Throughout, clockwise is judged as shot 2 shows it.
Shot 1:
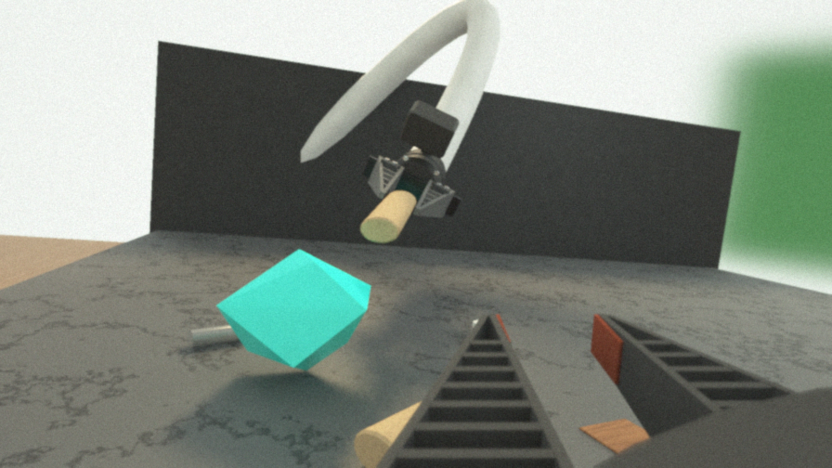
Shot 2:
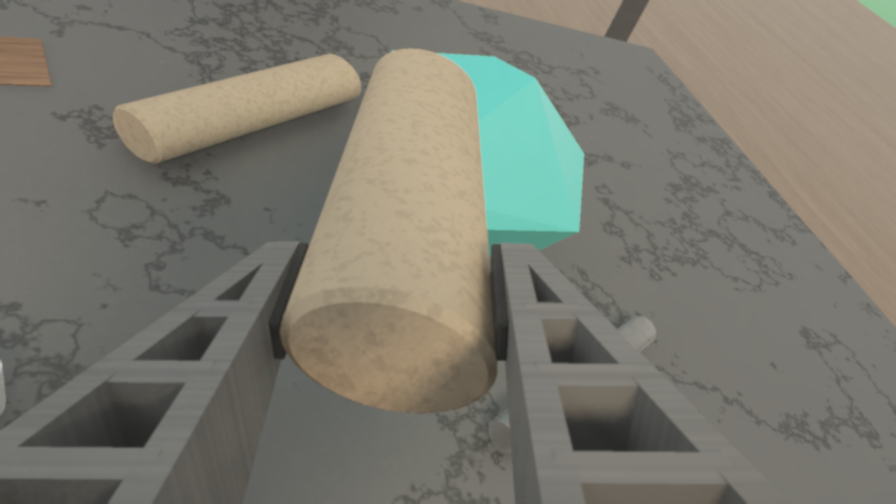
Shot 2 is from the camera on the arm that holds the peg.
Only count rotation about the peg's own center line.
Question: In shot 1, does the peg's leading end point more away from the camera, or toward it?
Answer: Toward
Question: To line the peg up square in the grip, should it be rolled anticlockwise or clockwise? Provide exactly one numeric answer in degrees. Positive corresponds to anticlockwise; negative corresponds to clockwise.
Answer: +20
